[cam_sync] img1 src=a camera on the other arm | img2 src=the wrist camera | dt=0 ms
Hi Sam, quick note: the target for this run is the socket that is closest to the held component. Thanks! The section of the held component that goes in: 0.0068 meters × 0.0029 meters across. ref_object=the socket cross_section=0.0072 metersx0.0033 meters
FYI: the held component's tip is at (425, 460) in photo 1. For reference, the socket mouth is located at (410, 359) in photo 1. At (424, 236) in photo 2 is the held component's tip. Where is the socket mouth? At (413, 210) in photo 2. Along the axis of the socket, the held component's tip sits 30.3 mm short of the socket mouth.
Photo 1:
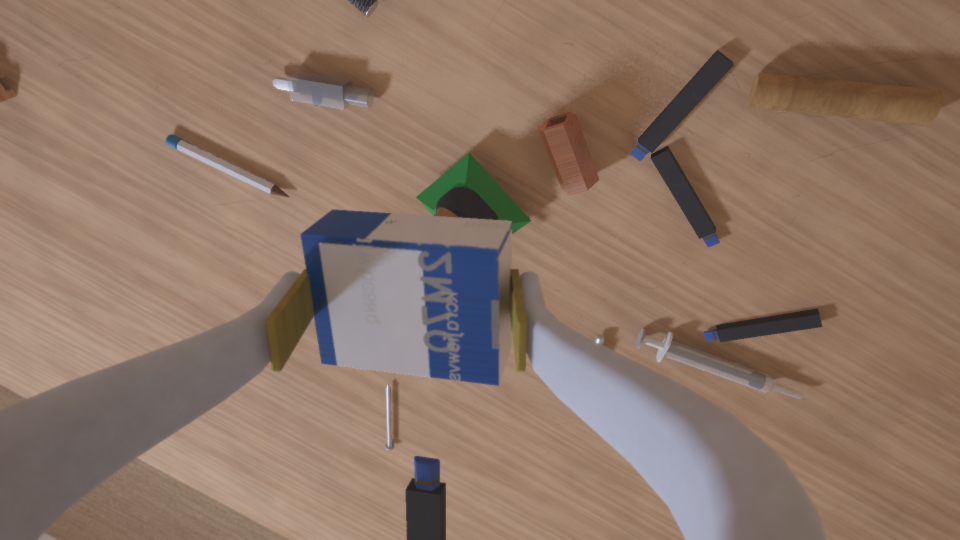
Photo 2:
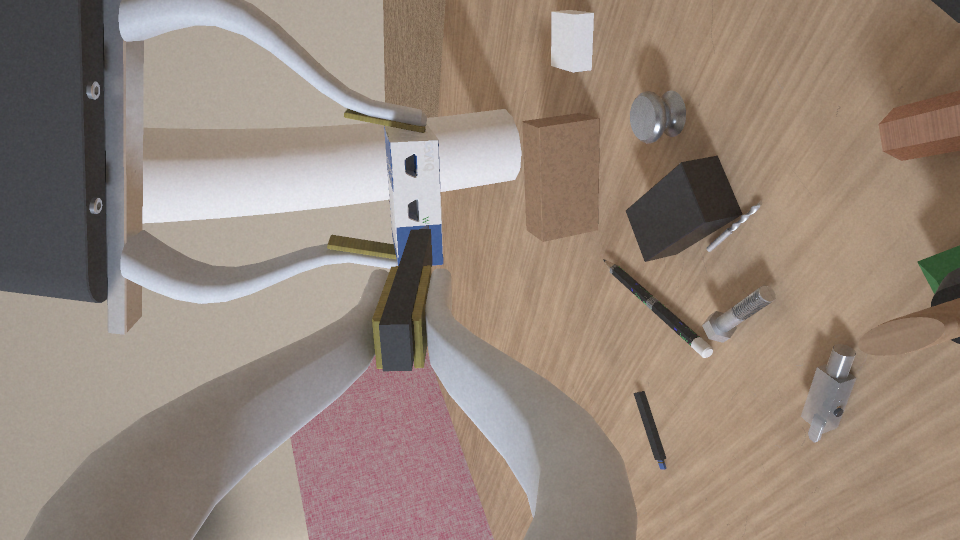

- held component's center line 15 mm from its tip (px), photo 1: (426, 511)
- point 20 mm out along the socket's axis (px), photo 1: (416, 427)
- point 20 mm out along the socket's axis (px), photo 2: (420, 230)
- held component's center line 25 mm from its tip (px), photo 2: (415, 271)
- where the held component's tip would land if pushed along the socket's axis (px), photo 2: (413, 205)
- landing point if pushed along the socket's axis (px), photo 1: (417, 360)

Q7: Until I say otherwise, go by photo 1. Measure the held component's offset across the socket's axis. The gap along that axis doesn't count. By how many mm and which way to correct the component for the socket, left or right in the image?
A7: 1.6 mm left

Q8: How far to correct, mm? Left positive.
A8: 1.6 mm

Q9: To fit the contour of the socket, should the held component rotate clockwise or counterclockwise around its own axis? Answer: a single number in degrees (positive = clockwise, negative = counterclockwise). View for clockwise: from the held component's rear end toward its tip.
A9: 0

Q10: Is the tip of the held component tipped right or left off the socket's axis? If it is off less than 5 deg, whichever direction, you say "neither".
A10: neither

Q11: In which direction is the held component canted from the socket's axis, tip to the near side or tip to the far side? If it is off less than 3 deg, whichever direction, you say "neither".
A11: far side

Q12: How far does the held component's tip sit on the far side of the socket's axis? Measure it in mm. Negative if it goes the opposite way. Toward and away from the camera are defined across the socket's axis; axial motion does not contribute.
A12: -0.6

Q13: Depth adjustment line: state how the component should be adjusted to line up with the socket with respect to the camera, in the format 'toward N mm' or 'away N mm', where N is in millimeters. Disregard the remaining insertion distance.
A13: away 0.6 mm
